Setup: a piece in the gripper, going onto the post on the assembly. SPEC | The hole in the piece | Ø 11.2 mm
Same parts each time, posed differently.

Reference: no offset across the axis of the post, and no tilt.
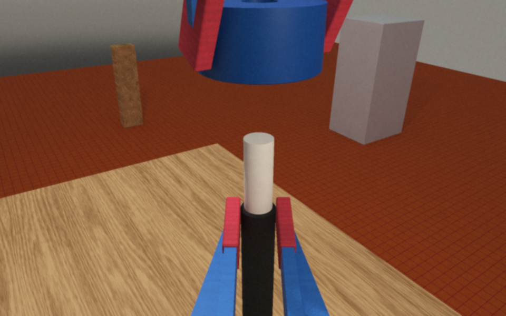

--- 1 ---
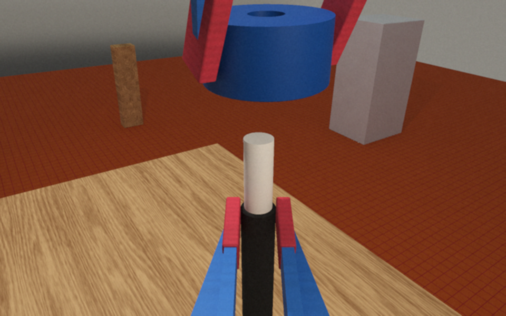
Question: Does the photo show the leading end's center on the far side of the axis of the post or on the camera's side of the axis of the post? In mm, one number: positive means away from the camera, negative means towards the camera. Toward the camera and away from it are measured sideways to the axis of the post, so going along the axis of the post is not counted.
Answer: -3.2
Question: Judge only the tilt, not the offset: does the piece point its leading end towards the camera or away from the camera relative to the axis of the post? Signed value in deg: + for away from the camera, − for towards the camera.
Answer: 3
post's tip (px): [258, 138]
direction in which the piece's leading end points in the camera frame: [0.01, 0.87, 0.48]

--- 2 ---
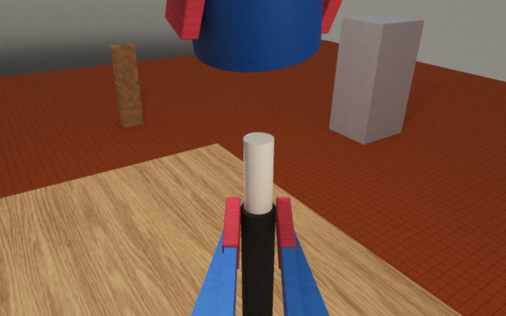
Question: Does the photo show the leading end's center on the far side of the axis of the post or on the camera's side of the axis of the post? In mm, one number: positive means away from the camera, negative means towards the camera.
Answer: 1.2
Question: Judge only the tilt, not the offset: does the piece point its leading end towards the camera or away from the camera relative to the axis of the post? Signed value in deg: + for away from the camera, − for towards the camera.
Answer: 12
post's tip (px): [258, 138]
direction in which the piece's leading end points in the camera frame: [0.07, 0.78, 0.62]

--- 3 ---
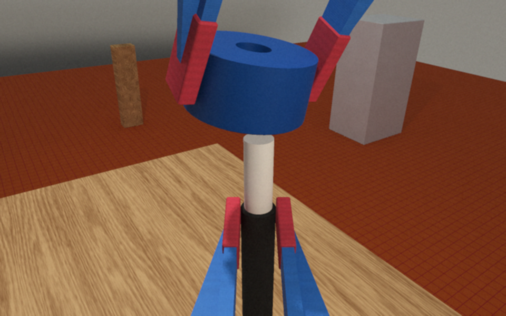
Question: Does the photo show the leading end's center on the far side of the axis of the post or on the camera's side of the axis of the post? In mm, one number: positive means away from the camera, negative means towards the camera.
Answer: -3.1
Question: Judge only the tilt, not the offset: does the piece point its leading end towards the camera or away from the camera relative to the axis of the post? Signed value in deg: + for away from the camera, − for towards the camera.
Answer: 2
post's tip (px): [258, 138]
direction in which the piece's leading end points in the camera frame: [-0.16, 0.87, 0.48]

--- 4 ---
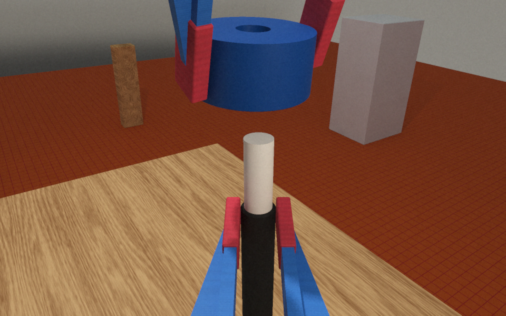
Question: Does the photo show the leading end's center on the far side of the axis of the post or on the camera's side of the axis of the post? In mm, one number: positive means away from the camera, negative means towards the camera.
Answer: 4.0
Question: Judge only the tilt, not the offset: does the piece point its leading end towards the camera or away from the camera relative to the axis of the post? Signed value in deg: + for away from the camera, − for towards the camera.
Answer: 3
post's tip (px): [258, 138]
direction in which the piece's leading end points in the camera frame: [-0.04, 0.87, 0.50]

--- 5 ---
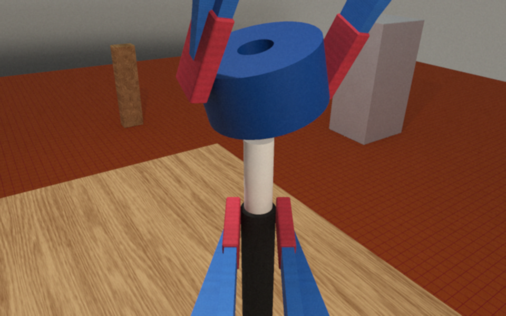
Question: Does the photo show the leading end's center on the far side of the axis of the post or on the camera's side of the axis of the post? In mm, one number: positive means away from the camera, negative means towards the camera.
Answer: -3.1
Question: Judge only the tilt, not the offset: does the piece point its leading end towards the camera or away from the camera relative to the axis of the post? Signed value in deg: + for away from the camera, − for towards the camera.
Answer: 10
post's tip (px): [258, 138]
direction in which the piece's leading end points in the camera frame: [0.21, 0.78, 0.58]

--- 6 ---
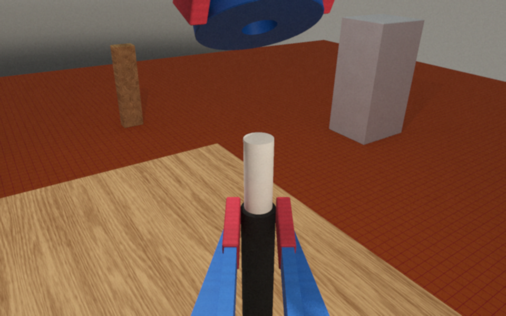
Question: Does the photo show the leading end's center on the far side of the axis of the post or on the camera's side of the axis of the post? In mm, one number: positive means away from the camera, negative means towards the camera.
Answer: -0.1
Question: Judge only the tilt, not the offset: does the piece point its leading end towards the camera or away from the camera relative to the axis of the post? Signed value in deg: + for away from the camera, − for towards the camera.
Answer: -28
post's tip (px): [258, 138]
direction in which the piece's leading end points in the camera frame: [0.19, 0.98, -0.03]

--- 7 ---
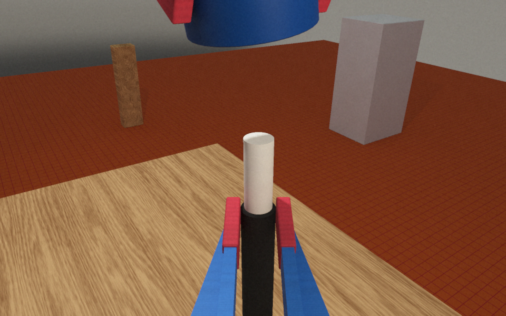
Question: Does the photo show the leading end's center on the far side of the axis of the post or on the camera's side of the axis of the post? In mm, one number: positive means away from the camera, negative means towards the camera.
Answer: -1.7
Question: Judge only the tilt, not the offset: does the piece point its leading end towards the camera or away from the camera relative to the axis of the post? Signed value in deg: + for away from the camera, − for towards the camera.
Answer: 6
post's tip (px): [258, 138]
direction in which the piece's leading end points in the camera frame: [0.13, 0.84, 0.53]
